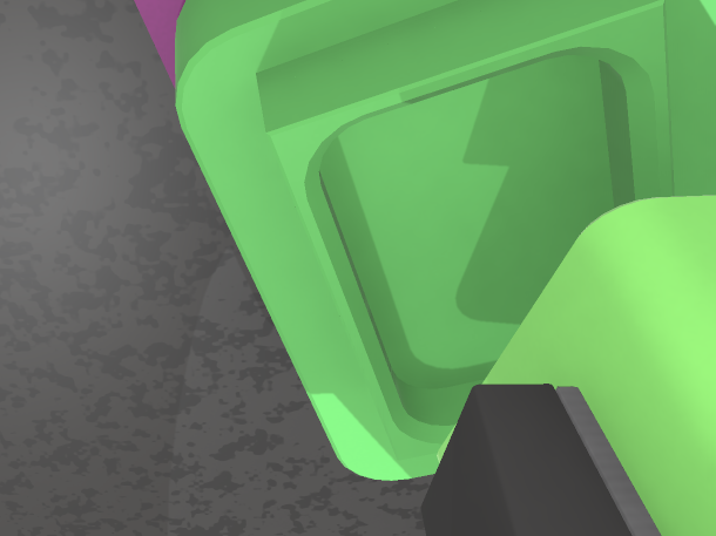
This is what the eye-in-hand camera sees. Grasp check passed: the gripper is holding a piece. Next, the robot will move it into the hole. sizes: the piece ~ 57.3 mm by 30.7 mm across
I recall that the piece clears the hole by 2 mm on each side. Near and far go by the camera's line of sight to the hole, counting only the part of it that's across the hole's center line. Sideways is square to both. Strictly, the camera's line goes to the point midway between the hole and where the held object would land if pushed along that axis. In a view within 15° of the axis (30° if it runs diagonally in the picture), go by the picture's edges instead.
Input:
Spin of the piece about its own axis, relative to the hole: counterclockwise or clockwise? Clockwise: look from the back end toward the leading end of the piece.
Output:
clockwise

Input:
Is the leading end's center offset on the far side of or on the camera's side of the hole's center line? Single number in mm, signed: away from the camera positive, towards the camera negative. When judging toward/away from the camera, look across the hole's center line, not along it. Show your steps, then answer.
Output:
Leading end at (618, 353), hole at (500, 285)
Gap along the axis ≈ 11.2 mm
Pushed straight in, it lands at (582, 289)
Its miss has a component of 32.6 px away from the camera
Scale that way ≈ 5.25 px/mm
Offset = 32.6 / 5.25 = 6.2 mm
Final answer: 6.2

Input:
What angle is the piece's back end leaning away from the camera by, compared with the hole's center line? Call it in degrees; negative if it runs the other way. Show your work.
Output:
If it were straight, the piece would be seen about 54° from end-on
It's seen about 65° from end-on
Its back end leans 65 - 54 = 11° away from the camera, so its leading end points towards the camera
Final answer: 11

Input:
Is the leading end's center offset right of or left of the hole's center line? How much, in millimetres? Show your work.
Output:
Leading end at (618, 353), hole at (500, 285)
Gap along the axis ≈ 11.2 mm
Pushed straight in, it lands at (582, 289)
Its miss has a component of 71.0 px right
Scale that way ≈ 8.32 px/mm
Offset = 71.0 / 8.32 = 8.5 mm
Final answer: right, 8.5 mm

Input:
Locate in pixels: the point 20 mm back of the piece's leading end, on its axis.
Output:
(708, 518)

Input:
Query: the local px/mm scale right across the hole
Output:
8.2

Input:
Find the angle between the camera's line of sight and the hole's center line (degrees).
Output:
47°

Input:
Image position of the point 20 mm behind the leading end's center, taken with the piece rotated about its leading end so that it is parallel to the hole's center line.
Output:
(704, 502)

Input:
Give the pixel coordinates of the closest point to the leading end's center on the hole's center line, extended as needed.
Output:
(530, 349)

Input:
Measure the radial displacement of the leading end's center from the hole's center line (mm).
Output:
10.6 mm
